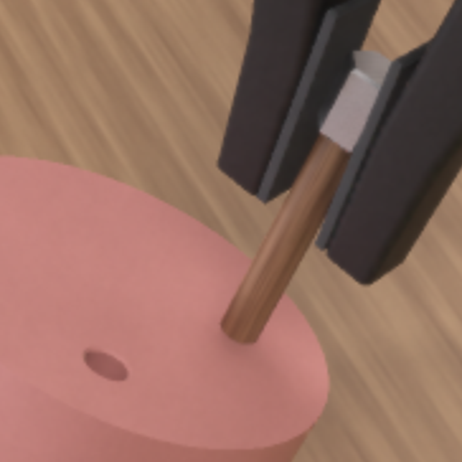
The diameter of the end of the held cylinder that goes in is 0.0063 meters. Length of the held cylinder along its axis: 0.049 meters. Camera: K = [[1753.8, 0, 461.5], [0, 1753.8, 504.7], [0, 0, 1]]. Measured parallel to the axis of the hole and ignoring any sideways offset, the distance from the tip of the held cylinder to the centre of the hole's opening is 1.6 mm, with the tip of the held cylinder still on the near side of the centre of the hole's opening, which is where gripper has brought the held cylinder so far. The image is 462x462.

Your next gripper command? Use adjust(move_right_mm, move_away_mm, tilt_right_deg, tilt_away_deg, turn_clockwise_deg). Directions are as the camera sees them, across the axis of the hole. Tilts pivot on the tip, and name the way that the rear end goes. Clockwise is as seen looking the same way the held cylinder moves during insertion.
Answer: adjust(-14.2, -24.3, 1, 7, 0)
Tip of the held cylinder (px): [239, 329]
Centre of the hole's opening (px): [107, 363]
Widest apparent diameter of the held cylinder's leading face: 42 px
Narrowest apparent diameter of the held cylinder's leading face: 24 px
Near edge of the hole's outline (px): [101, 374]
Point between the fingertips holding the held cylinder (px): [311, 211]
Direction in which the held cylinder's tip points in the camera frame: [-0.47, 0.66, 0.59]
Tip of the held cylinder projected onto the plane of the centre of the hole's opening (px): [234, 337]
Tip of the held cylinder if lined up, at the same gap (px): [112, 355]
